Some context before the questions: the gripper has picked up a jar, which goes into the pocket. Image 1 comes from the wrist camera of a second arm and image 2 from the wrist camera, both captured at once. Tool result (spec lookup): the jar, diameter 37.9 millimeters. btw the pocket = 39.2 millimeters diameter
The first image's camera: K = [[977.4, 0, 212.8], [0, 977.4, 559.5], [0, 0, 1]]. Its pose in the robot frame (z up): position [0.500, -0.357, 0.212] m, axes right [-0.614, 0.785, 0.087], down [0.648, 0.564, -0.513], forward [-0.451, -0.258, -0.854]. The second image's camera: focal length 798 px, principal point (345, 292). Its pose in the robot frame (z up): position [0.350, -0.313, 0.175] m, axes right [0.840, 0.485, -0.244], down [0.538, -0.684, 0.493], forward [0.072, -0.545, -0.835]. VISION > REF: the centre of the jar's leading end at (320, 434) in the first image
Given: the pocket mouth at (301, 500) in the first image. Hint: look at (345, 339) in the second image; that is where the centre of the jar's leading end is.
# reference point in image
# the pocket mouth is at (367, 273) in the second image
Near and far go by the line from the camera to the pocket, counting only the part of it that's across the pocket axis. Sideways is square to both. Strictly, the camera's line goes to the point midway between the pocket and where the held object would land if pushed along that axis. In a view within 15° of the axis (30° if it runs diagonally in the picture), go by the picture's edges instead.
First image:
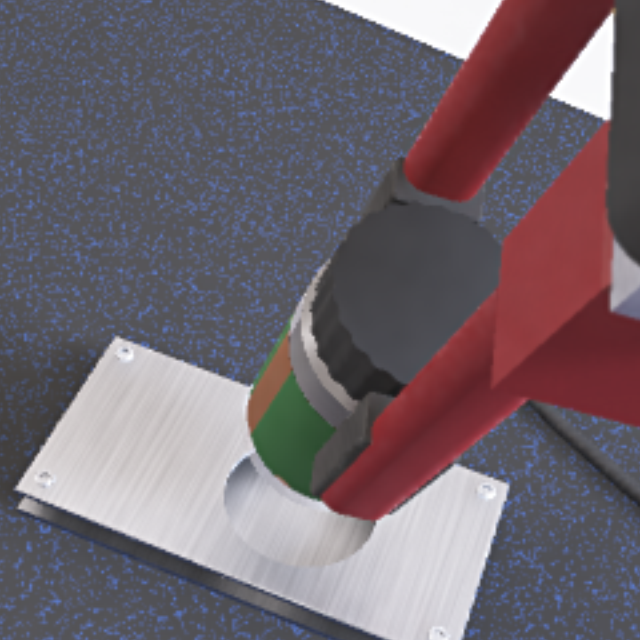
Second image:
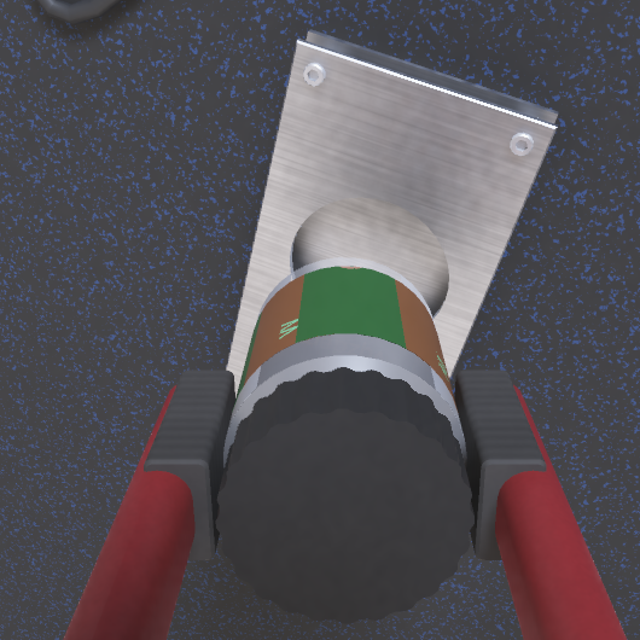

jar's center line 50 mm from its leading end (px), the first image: (408, 326)
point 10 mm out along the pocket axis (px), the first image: (308, 477)
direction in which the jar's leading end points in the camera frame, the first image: [-0.21, 0.26, 0.94]
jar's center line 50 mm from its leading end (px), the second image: (345, 477)
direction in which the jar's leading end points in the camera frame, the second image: [0.00, -0.36, 0.93]
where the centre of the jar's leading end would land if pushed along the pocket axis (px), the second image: (374, 274)
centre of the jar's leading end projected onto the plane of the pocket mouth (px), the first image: (299, 505)
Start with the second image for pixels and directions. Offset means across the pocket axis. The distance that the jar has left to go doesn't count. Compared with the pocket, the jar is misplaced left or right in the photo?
Right
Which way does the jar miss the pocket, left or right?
right
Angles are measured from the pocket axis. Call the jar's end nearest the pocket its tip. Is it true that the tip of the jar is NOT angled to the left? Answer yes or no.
no
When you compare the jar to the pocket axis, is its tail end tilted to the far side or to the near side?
near side
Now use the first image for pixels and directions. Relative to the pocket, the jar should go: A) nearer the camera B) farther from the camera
B
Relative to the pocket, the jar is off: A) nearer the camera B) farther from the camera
A
